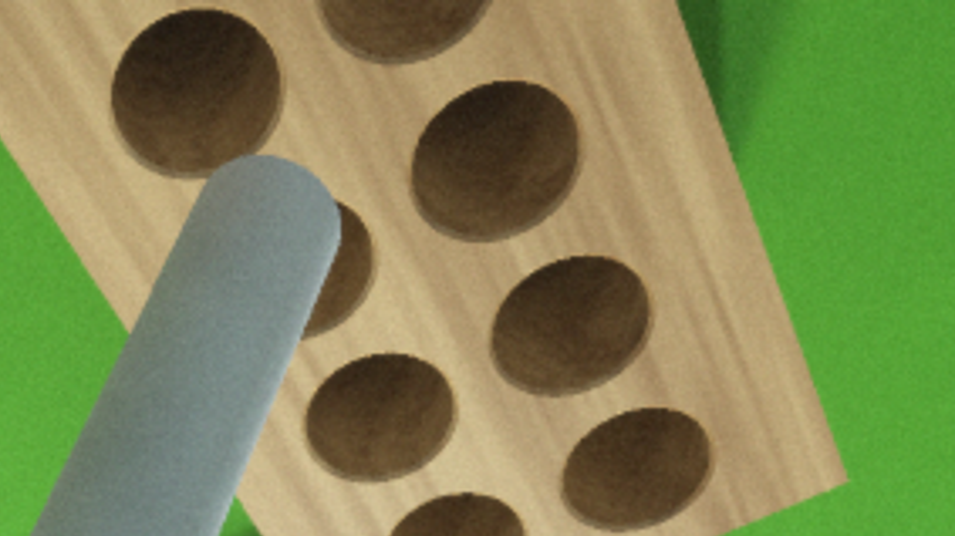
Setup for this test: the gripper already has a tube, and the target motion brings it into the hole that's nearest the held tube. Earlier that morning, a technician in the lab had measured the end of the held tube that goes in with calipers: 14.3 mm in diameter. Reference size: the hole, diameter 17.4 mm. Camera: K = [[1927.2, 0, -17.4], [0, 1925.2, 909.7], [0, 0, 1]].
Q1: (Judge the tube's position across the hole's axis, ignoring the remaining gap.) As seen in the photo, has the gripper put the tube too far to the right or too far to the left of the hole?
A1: It has put it too far to the right.

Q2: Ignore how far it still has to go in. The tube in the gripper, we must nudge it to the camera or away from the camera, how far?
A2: To the camera, 2.9 mm.

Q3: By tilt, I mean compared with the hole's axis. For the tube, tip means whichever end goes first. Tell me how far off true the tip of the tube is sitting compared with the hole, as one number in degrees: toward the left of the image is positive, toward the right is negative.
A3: -20°

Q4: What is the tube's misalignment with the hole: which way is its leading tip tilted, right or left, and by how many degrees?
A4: Right, 20 degrees

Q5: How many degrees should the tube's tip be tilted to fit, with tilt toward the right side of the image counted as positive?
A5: -20°
